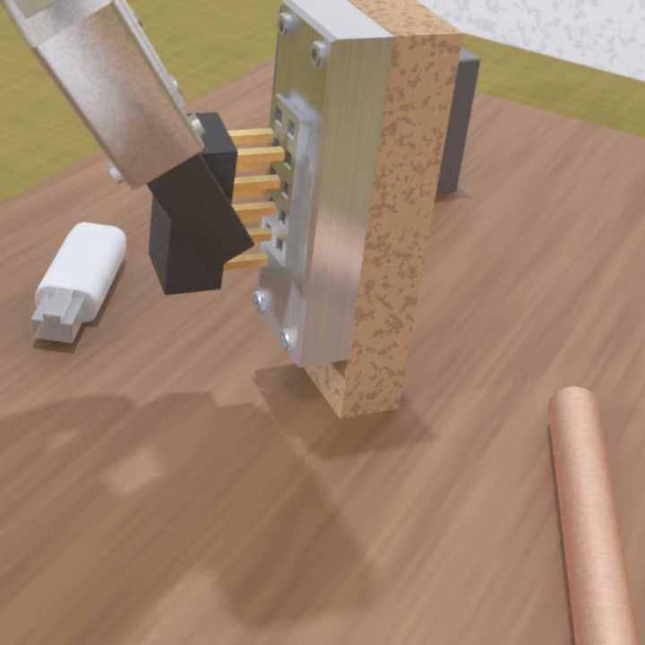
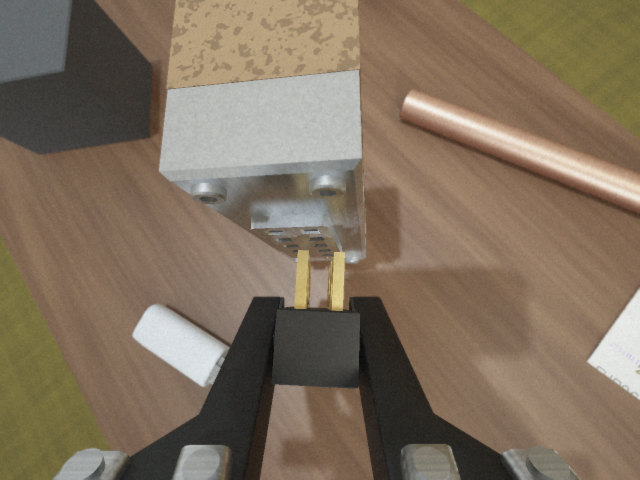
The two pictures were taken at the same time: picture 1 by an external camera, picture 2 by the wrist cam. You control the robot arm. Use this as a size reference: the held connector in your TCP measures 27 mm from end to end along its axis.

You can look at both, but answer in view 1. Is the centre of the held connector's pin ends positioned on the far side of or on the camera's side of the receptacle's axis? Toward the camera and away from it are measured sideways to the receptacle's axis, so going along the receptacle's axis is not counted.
Camera's side
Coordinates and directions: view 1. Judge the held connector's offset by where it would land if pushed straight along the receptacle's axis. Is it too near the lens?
Yes
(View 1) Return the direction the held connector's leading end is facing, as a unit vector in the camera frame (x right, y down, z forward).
[0.93, -0.11, 0.35]
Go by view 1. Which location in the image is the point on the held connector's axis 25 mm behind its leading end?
(170, 206)
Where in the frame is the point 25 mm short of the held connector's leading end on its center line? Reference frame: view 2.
(315, 357)
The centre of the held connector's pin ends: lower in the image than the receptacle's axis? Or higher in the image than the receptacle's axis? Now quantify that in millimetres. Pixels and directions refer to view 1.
Lower, 4 mm
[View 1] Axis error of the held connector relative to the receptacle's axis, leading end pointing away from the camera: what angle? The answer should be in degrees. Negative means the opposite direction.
-3
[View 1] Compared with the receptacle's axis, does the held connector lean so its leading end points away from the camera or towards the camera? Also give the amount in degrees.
Towards, 3°
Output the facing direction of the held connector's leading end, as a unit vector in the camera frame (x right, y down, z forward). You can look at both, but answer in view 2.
[0.05, -0.98, 0.19]
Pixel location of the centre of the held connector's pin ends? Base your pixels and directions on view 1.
(269, 198)
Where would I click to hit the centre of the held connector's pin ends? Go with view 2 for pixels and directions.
(320, 261)
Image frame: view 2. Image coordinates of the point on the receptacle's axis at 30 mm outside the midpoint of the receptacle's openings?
(304, 363)
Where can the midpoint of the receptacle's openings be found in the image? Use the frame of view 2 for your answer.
(305, 245)
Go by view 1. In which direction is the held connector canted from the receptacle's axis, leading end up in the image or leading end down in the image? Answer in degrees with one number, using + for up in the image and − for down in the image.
-1
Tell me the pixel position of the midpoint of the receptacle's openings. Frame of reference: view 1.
(278, 182)
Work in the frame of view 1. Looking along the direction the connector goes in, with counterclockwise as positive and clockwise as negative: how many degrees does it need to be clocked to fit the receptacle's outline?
9°
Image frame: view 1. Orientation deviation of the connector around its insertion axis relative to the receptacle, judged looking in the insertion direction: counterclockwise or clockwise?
clockwise
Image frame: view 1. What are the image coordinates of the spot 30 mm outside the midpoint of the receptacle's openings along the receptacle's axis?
(163, 192)
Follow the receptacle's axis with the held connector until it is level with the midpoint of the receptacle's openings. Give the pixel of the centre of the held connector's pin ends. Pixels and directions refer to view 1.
(283, 197)
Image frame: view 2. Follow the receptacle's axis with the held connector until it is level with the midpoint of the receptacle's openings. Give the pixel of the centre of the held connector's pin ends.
(320, 247)
